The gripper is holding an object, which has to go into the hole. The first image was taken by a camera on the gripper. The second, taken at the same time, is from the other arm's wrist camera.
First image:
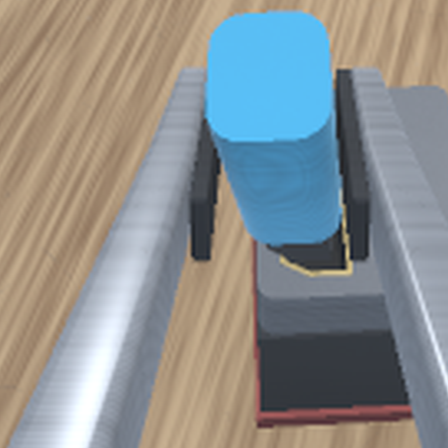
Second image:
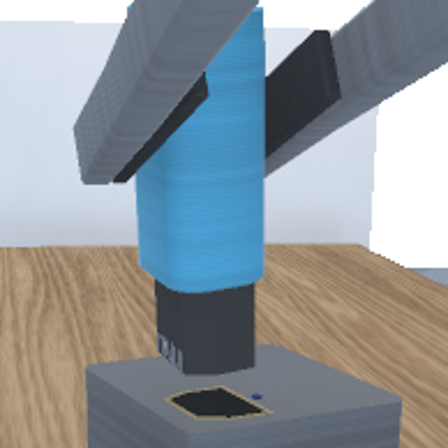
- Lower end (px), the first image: (298, 218)
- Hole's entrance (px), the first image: (313, 231)
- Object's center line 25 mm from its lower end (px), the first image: (287, 166)
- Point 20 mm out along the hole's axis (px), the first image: (316, 181)
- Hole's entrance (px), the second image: (213, 403)
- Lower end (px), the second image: (202, 357)
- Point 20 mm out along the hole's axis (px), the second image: (215, 293)
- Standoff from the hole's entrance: 9.4 mm
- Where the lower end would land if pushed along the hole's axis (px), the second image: (202, 409)
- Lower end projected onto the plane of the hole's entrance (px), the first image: (297, 240)

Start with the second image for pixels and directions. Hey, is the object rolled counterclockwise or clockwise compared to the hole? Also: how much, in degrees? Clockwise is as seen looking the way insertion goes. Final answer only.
3° clockwise

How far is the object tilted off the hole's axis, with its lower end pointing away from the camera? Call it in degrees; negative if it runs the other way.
+9

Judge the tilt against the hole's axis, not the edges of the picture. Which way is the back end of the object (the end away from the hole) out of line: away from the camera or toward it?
Toward it

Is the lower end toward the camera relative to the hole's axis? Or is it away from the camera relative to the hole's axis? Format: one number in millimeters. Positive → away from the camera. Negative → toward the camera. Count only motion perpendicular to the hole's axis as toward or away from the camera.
-3.2

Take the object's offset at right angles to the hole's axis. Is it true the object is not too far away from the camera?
Yes

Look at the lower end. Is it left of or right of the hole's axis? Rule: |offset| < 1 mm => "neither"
Left

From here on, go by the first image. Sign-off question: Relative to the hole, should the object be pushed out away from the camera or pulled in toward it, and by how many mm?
Out away from the camera, 2.2 mm

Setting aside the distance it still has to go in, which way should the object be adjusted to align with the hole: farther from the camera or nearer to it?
Farther

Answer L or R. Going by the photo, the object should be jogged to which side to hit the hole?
R
